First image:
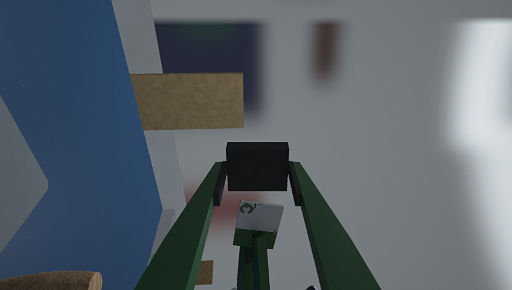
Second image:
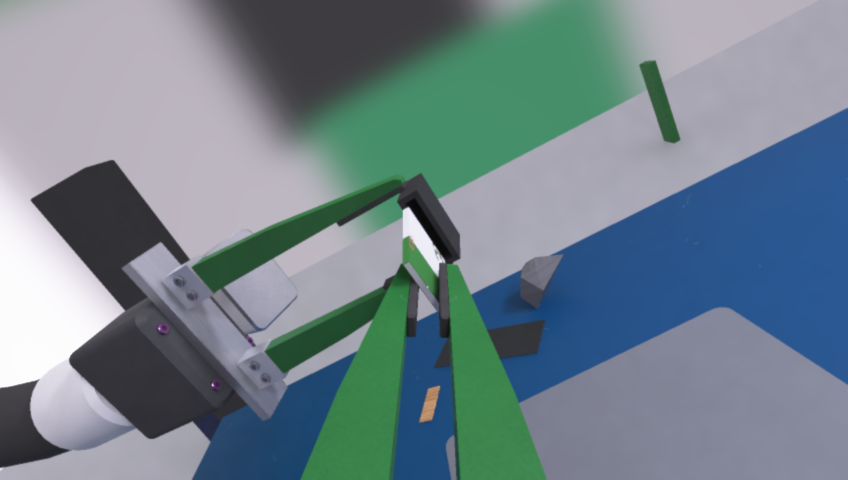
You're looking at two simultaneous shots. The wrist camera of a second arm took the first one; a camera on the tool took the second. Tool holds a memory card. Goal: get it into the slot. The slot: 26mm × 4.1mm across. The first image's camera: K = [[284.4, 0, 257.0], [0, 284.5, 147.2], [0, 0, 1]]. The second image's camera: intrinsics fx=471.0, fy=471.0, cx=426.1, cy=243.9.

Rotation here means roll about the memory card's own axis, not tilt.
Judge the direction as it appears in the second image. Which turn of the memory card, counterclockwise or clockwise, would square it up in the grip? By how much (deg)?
Clockwise, 31°
